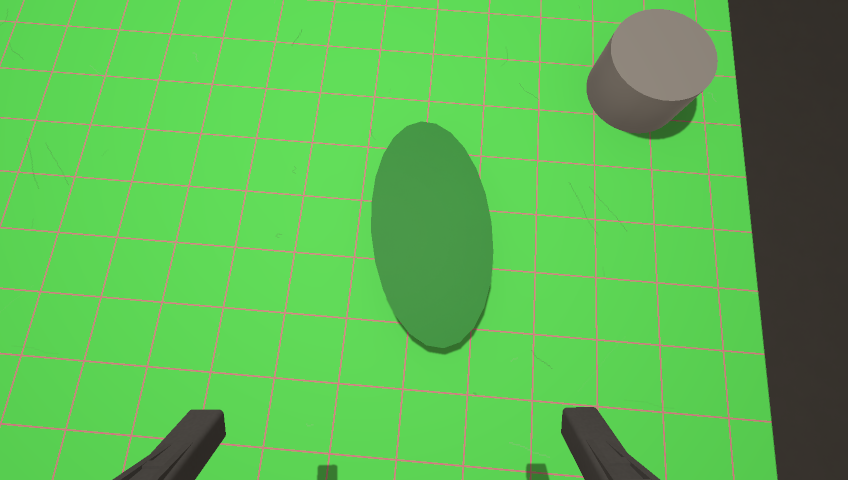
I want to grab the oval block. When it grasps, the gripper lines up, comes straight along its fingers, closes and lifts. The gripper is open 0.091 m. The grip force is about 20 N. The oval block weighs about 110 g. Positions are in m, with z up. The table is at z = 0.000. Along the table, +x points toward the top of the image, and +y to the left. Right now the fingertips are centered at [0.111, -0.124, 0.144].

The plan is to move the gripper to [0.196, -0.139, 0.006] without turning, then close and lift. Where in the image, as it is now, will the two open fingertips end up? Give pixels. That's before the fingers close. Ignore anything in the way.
[361, 240] and [504, 240]

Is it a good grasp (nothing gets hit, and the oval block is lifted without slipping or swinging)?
Yes

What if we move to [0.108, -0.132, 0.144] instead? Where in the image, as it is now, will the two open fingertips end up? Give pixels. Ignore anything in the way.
[252, 434] and [590, 432]

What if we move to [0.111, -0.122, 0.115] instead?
[259, 407] and [528, 405]

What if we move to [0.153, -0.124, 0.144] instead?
[241, 269] and [550, 268]

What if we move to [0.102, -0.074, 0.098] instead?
[144, 427] and [390, 425]
